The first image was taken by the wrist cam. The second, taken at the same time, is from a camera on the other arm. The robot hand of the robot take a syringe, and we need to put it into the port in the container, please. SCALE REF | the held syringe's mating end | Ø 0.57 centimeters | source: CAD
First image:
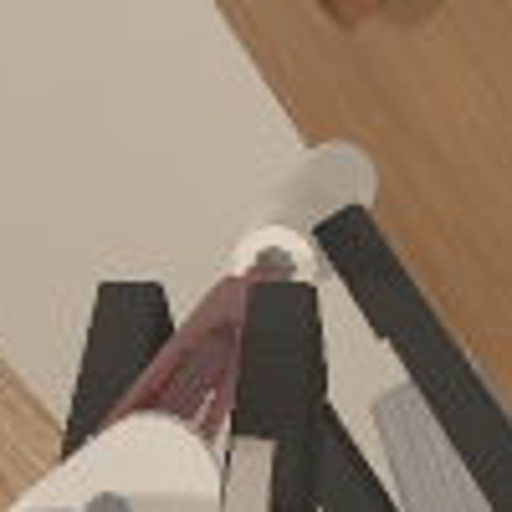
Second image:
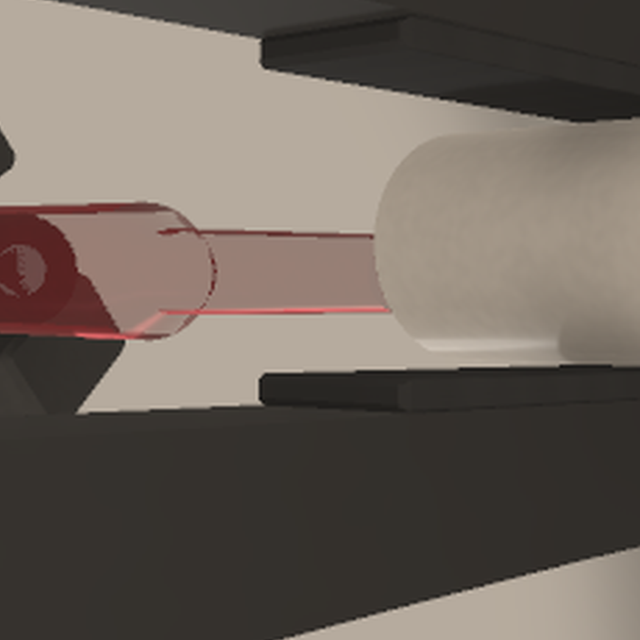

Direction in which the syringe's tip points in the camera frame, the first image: [-0.03, -0.12, 0.99]
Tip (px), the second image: x=400, y=273
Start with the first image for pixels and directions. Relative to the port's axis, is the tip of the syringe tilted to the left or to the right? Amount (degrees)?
1 degree left
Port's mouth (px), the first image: x=273, y=268
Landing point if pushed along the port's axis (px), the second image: x=471, y=273
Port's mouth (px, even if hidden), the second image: x=468, y=247
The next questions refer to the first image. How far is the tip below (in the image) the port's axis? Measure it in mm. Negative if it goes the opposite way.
1
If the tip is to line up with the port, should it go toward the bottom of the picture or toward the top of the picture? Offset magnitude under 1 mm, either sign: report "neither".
neither
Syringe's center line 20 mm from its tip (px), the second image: x=188, y=271
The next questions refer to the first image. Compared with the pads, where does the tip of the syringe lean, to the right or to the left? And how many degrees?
2 degrees left
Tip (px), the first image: x=260, y=278
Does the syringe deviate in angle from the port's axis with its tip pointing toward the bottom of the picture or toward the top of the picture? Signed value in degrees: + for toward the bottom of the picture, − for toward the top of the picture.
0
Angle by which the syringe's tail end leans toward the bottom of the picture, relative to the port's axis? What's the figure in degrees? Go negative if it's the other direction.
0
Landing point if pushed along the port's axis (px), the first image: x=265, y=271
